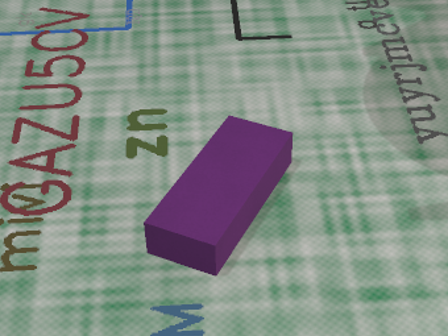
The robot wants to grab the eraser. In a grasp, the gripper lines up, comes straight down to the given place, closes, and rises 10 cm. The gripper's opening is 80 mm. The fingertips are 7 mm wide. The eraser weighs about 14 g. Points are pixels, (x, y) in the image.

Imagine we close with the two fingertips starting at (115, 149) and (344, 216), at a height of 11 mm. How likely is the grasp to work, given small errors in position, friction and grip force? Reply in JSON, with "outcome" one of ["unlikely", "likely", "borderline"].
{"outcome": "borderline"}
